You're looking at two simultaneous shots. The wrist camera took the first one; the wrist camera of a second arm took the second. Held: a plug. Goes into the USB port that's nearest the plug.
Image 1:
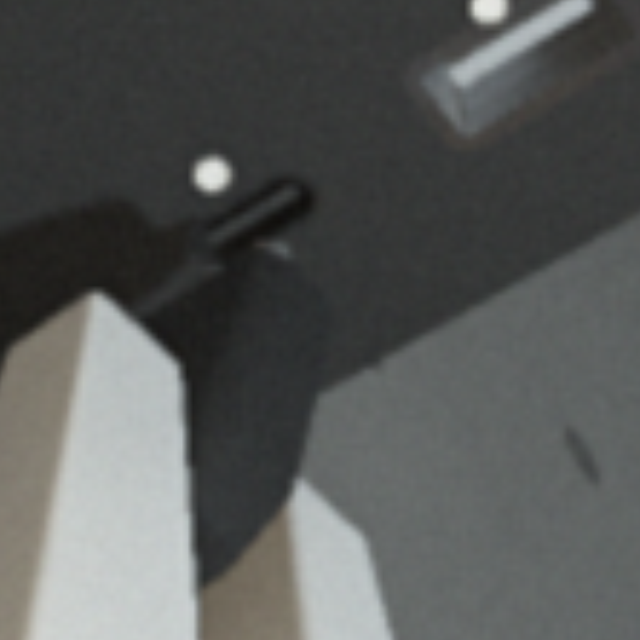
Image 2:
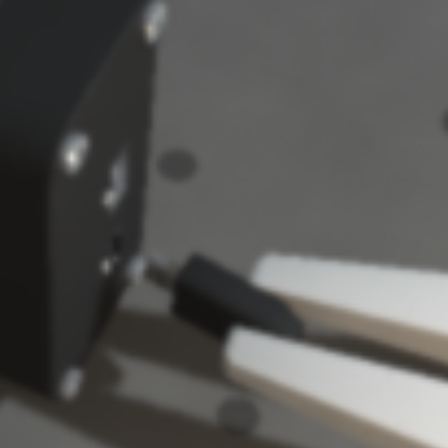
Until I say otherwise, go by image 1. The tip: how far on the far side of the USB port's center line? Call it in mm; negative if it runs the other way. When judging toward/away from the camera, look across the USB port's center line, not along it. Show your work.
Image 1: tip at (235, 280), USB port at (252, 221)
Image 2: tip at (147, 264), USB port at (115, 248)
Let g be the gap along the axis, d the offset away from image 1's camera, and s the offset to the right in image 1
s ≈ -0.7 mm
In image 1 it looks 3.7 mm out along the axis: 0.5 g + 0.87 d = 3.7
In image 2 it looks 6.5 mm out along the axis: 0.97 g + 0.21 d - 0.06 s = 6.5
Solving: g = 6.6 mm, d = 0.5 mm
Final answer: +0.5
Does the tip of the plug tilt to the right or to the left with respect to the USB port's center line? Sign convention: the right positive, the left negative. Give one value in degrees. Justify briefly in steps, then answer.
Tip at (235, 280)
10 mm back along its center line: (206, 365)
If it were straight, that would be at (224, 372)
The difference has a component of 18.4 px to the left
At about 17.45 px/mm, that's 18.4 / 17.45 = 1.1 mm
Its rear end leans asin(1.1 / 10) = 6° that way, so its tip points to the right
Final answer: +6
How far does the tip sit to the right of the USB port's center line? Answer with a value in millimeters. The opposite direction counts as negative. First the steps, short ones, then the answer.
Tip at (235, 280), USB port at (252, 221)
Gap along the axis ≈ 6.5 mm
Pushed straight in, it lands at (241, 227)
Its miss has a component of 10.3 px to the left
Scale that way ≈ 15.77 px/mm
Offset = 10.3 / 15.77 = 0.7 mm
Final answer: -0.7
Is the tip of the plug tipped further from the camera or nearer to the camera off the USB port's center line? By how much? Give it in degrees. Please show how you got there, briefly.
If it were straight, the plug would be seen about 32° from end-on
It's seen about 30° from end-on
Its rear end leans 32 - 30 = 2° nearer to the camera, so its tip points further from the camera
Final answer: 2° further
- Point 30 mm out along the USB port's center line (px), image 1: (221, 510)
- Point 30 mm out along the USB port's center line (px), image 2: (270, 310)
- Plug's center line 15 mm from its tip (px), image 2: (220, 303)
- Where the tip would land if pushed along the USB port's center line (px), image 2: (115, 251)
